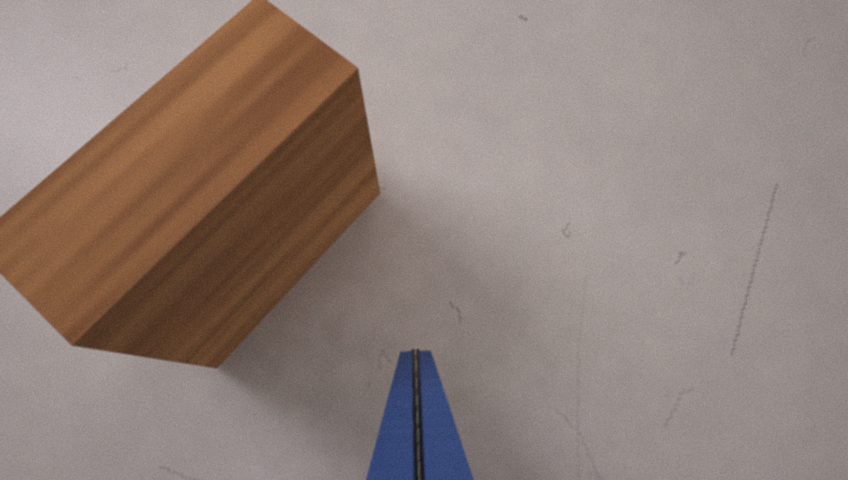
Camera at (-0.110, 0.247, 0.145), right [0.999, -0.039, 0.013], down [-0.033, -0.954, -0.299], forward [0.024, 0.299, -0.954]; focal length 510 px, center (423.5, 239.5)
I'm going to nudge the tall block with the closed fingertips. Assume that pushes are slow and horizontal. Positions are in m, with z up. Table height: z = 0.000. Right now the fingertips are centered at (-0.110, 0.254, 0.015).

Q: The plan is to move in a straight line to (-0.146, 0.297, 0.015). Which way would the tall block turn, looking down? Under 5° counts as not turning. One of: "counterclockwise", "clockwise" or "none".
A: counterclockwise
